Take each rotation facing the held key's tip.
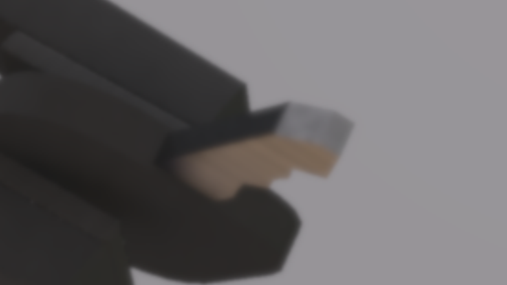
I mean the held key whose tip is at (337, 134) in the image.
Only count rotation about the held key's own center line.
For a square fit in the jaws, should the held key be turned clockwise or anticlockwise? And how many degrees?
16° clockwise
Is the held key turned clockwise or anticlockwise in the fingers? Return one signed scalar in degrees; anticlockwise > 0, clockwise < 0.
16
